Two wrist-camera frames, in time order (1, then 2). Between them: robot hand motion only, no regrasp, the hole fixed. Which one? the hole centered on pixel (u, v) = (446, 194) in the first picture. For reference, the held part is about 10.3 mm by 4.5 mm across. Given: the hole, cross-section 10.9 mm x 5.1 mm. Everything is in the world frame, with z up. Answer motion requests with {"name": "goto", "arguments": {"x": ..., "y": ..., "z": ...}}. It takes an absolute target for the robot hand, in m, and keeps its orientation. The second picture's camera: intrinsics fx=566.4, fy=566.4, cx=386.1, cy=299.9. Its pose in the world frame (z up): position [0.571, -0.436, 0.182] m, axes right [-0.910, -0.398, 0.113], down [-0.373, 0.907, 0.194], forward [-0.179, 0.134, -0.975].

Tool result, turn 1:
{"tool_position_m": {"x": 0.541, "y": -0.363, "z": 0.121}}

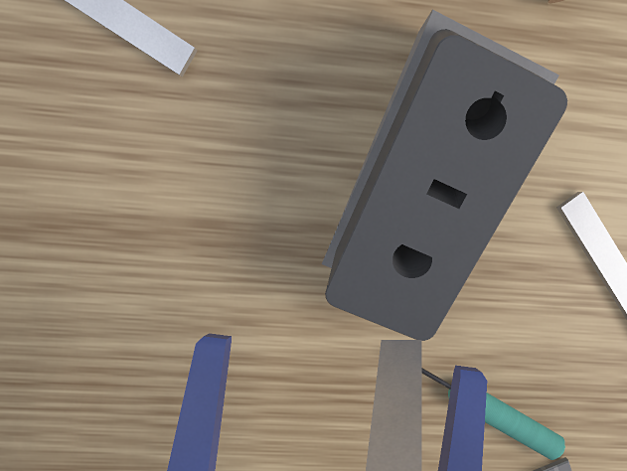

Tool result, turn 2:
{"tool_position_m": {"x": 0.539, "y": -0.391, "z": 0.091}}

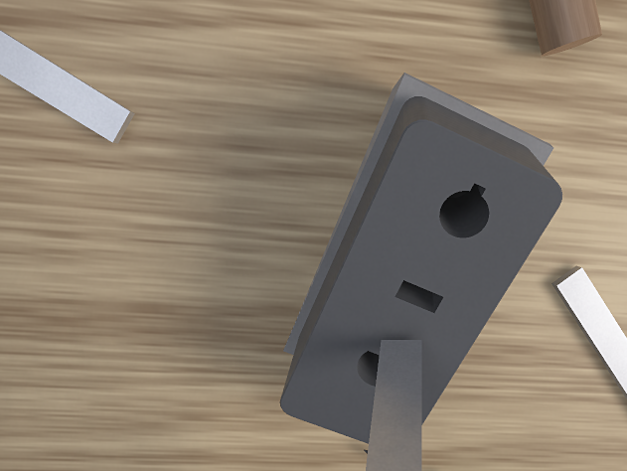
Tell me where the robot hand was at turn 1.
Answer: {"x": 0.541, "y": -0.363, "z": 0.121}
